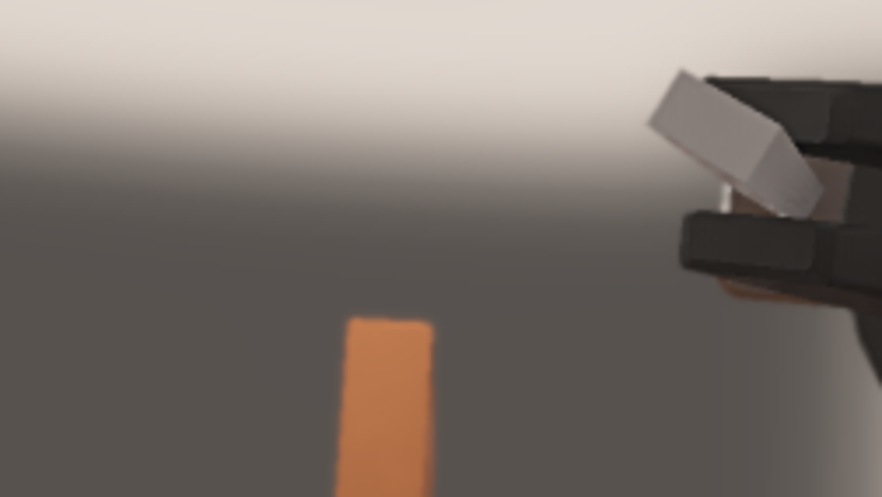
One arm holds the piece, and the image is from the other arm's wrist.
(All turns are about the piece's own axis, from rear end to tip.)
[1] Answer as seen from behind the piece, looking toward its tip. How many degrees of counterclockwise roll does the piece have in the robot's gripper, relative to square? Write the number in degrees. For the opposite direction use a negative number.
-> 25.3

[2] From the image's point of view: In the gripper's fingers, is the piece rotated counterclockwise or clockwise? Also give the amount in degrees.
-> 25.3° clockwise

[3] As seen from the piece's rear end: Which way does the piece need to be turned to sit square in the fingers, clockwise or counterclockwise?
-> Clockwise

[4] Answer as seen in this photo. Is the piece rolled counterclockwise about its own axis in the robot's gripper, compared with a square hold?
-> No
